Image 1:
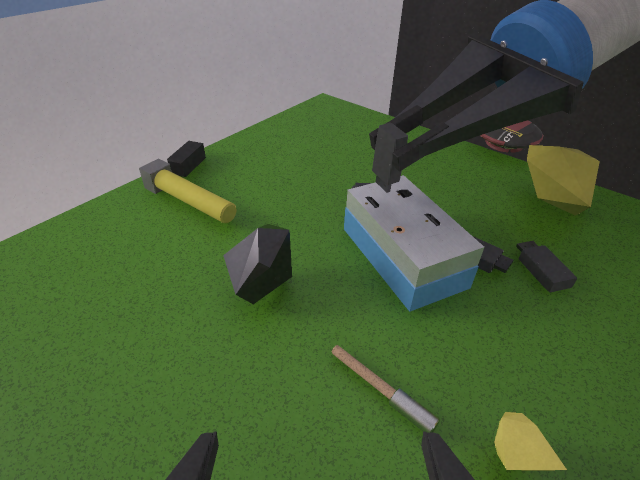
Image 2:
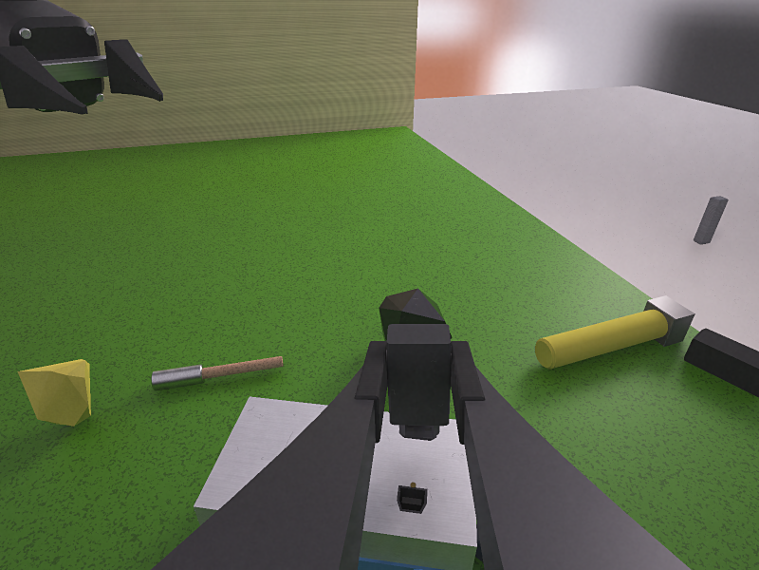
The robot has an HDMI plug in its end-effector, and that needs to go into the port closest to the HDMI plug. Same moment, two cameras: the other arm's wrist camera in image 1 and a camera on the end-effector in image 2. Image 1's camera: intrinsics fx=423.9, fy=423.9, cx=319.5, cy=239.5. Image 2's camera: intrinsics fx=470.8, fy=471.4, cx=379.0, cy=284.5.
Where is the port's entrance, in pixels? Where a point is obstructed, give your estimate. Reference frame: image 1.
x=372, y=201
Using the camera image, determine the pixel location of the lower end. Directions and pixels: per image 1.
x=383, y=186
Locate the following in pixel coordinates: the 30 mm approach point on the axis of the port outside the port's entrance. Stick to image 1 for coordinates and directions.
x=377, y=164
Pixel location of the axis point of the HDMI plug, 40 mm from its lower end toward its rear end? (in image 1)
x=392, y=135
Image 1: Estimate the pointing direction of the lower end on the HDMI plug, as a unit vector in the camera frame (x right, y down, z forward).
[-0.04, 0.72, 0.69]
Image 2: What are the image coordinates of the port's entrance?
x=417, y=434
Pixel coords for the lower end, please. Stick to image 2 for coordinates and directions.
x=419, y=432
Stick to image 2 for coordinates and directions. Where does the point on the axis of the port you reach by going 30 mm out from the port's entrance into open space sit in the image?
x=422, y=375
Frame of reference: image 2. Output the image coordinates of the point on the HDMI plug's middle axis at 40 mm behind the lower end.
x=418, y=343
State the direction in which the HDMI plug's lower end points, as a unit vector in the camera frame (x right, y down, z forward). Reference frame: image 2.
[0.05, 0.85, 0.52]
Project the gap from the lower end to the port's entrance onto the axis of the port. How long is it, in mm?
10 mm
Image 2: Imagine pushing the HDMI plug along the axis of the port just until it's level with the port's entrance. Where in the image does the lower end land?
x=417, y=451
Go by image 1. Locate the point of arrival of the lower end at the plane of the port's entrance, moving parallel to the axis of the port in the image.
x=381, y=198
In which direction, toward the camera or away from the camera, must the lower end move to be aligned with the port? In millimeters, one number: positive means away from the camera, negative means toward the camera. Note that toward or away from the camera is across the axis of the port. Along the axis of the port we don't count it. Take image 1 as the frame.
-5
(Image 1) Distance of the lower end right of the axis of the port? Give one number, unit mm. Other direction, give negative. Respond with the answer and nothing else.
6
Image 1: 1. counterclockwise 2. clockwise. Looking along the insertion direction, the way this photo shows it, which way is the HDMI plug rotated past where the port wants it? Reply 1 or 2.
1
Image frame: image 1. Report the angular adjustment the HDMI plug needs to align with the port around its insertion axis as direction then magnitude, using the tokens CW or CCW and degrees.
CW 4
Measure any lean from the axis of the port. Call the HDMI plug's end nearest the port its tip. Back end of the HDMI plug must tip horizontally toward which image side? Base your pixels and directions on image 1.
Left
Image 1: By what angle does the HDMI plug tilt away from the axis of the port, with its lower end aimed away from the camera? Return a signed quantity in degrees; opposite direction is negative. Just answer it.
3
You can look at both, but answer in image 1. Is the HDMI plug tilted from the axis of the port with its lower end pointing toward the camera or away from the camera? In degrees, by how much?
Away, 3°
